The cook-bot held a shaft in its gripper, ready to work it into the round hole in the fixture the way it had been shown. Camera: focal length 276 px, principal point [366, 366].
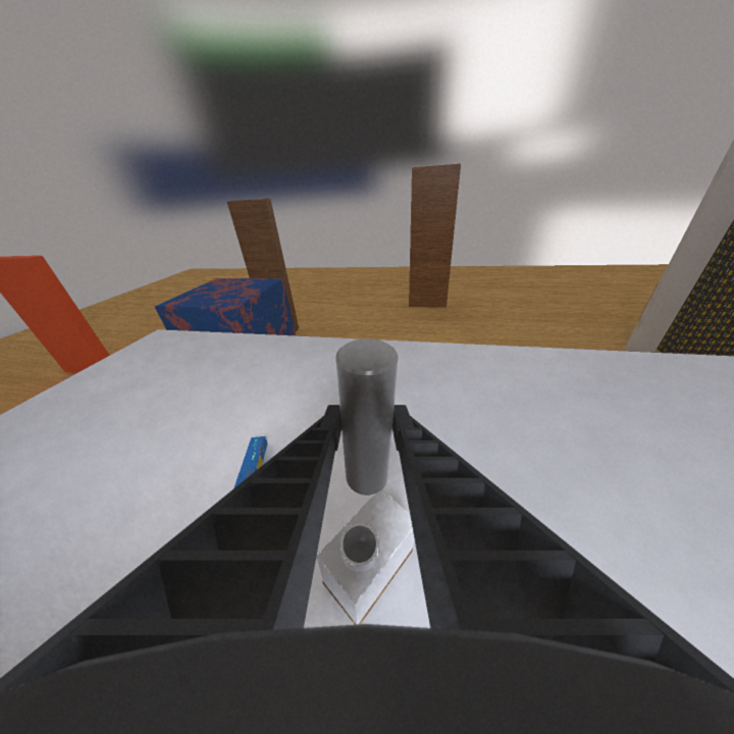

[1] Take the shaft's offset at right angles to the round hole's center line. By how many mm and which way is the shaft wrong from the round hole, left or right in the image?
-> 5.4 mm right
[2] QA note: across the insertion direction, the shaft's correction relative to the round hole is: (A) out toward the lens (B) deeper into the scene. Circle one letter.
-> A
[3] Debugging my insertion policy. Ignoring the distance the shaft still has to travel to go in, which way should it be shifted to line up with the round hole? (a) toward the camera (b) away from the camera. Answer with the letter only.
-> a
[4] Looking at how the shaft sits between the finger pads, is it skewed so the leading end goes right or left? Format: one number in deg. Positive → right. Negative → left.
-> 0
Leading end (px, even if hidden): [367, 475]
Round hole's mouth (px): [359, 543]
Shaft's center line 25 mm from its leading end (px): [367, 446]
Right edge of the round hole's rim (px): [376, 542]
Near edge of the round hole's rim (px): [359, 562]
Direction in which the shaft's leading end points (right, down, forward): [0.00, 0.80, 0.60]
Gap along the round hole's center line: 82.6 mm
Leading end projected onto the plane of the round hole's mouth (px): [367, 540]
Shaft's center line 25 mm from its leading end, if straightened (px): [367, 446]
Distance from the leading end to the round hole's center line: 5.7 mm
